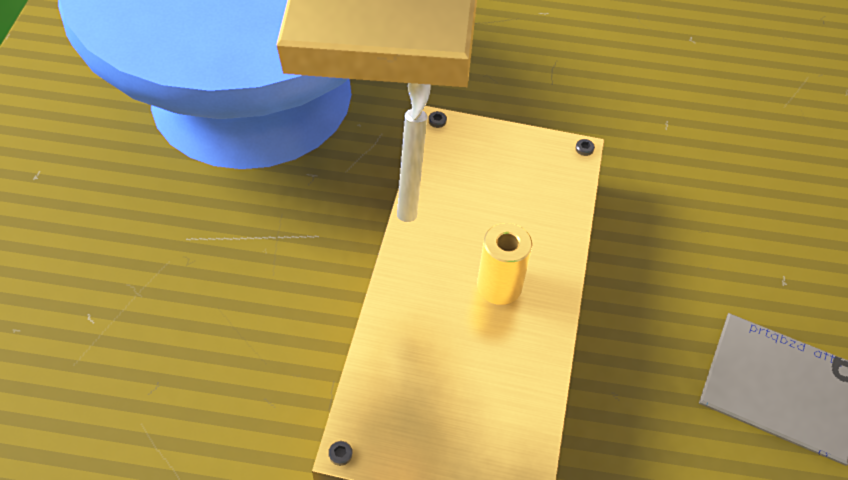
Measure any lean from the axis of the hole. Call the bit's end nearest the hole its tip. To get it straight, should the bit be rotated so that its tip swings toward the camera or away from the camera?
Away from the camera
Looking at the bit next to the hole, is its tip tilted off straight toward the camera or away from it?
Its tip is tilted off toward the camera.
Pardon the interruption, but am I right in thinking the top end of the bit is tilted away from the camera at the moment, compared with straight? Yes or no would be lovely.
Yes
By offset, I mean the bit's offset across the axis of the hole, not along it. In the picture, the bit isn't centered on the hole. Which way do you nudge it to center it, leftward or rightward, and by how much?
Rightward, 25.5 mm
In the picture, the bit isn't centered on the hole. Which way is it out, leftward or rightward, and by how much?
Leftward, 25.5 mm
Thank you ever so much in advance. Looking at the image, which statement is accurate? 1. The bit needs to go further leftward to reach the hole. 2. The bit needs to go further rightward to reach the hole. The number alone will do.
2
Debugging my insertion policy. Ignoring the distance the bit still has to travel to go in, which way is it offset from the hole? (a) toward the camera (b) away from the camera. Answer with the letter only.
a
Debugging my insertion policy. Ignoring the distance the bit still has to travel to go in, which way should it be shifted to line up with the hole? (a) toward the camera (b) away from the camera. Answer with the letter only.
b
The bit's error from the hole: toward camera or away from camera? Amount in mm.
Toward camera, 4.8 mm.
